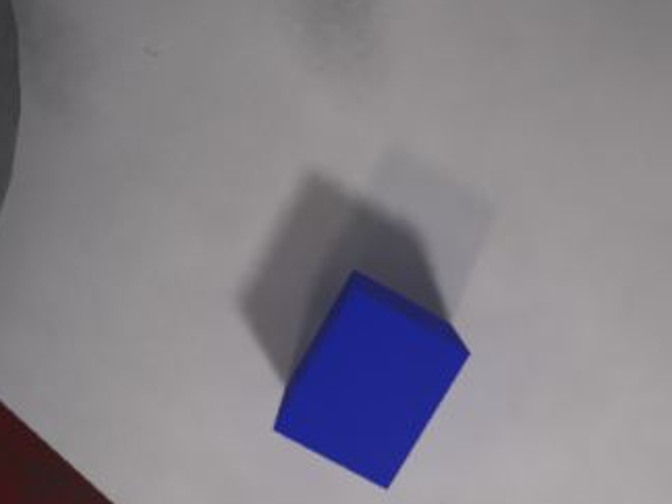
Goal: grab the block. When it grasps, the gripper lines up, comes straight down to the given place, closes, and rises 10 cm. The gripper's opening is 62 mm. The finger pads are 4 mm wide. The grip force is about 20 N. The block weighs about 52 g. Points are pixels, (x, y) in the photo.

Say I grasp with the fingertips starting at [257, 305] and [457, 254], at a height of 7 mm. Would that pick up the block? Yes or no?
No
